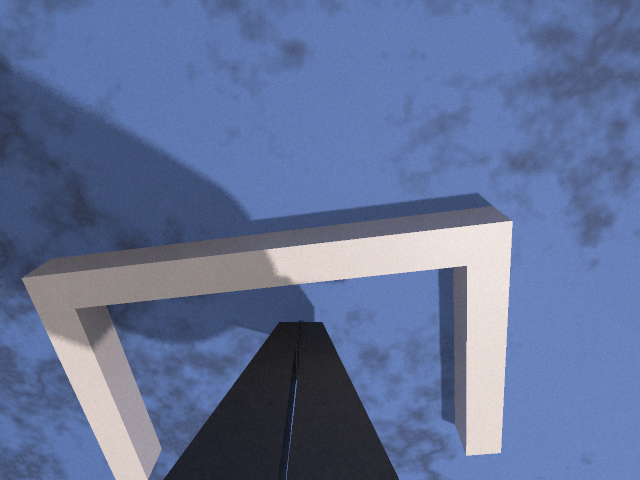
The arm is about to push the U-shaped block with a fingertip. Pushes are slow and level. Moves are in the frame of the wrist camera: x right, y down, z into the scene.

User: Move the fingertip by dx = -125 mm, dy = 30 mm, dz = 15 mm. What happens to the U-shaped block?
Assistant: It slides along with almost no turn.

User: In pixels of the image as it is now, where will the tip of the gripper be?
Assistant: [13, 395]
